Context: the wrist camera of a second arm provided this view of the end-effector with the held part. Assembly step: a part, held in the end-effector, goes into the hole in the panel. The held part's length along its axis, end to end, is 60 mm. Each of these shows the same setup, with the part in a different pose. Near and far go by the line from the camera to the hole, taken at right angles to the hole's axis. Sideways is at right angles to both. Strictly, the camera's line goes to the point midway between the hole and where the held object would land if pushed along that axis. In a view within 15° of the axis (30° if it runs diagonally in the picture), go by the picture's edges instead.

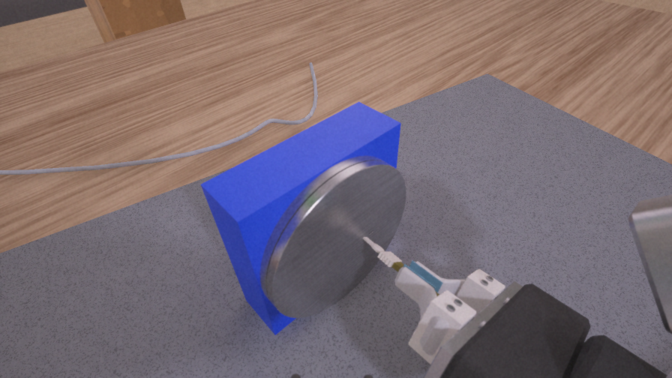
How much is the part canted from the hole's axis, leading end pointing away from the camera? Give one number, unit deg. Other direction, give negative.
+2
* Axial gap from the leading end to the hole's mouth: 0.2 mm

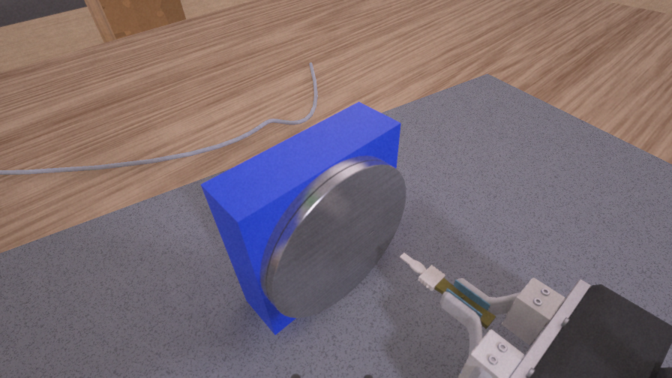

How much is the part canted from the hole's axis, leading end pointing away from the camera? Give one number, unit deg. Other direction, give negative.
0
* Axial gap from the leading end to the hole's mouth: 25.3 mm

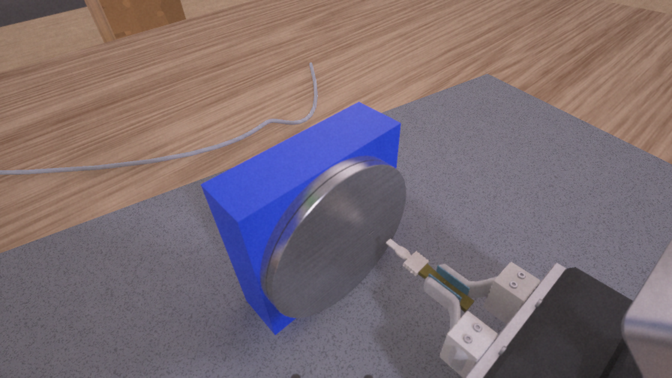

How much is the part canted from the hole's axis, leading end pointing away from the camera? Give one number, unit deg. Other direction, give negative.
-4
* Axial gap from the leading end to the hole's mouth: 12.1 mm

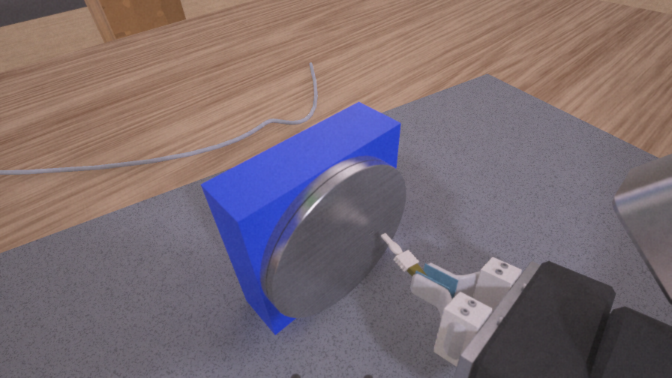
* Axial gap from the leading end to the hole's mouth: 7.0 mm

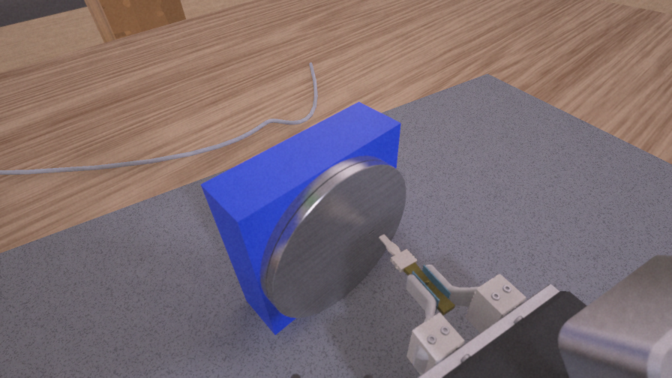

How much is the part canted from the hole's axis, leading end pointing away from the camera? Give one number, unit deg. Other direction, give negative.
+7
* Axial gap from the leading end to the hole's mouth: 8.3 mm

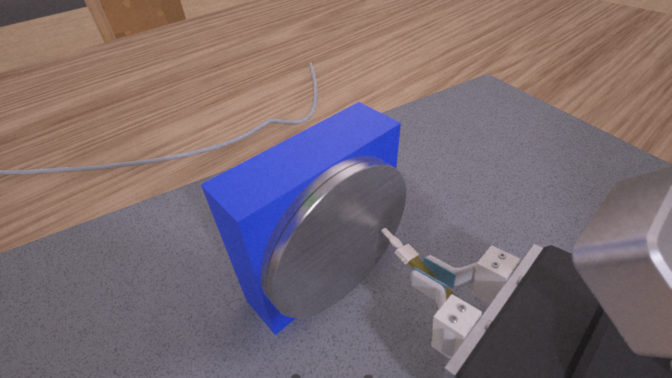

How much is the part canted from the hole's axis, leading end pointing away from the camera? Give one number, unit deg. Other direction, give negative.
-5
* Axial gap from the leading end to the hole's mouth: 2.8 mm

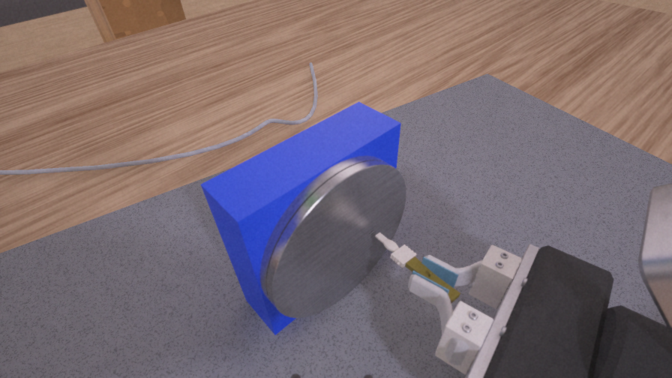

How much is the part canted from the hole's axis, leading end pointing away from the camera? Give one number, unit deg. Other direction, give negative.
+1
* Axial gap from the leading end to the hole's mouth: 5.2 mm
